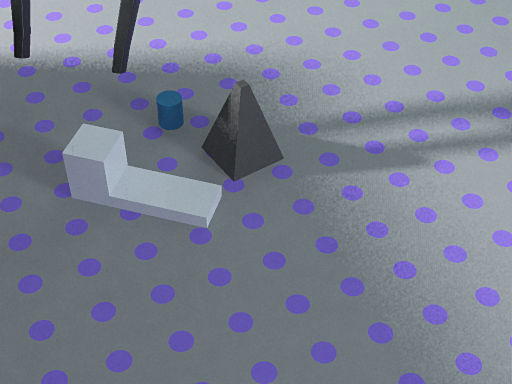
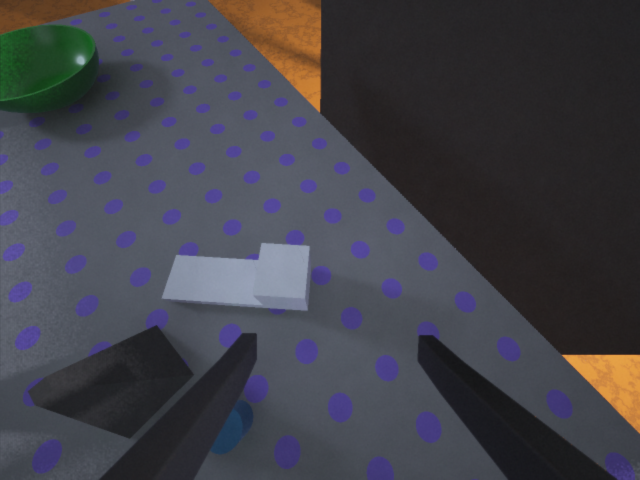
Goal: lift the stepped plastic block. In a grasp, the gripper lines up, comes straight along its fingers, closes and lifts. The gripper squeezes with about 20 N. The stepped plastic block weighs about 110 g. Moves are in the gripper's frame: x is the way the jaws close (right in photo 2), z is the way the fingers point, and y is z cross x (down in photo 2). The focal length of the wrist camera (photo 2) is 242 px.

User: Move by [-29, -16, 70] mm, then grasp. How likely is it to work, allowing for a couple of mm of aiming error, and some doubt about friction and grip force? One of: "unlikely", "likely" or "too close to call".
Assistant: likely

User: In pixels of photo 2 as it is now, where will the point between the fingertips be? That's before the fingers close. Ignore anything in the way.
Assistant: [294, 280]

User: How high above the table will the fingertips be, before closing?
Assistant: 35 mm

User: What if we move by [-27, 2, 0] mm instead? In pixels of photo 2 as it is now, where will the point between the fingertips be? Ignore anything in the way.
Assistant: [284, 350]

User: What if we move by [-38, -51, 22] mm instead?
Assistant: [270, 241]

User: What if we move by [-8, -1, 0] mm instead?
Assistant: [320, 344]

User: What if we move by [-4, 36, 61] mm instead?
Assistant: [325, 351]

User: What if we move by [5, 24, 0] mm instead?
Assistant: [347, 392]

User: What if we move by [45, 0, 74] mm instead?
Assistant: [385, 300]

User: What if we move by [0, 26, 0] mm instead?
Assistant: [336, 397]
